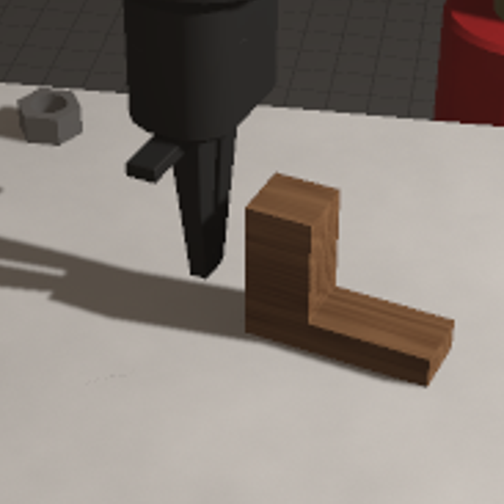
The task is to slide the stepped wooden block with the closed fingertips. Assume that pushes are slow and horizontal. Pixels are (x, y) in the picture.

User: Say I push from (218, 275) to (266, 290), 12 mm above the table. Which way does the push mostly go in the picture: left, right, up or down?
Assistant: right

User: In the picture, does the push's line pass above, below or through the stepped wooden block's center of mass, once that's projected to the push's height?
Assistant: Through it

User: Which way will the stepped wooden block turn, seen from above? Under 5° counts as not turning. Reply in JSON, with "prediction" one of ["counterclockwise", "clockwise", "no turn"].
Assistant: {"prediction": "no turn"}
